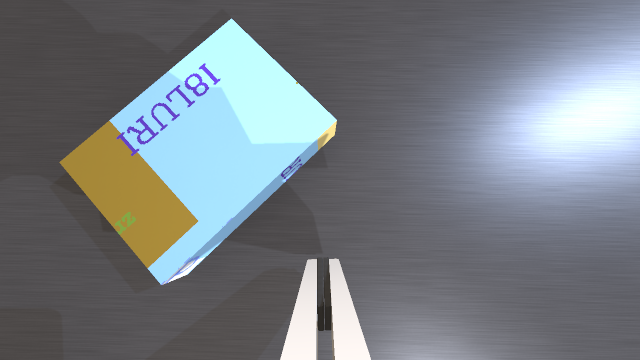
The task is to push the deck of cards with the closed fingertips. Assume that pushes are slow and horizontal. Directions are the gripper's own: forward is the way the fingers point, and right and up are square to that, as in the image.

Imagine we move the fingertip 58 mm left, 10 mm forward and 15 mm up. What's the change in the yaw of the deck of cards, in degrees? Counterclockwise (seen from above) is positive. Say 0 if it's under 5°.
-25
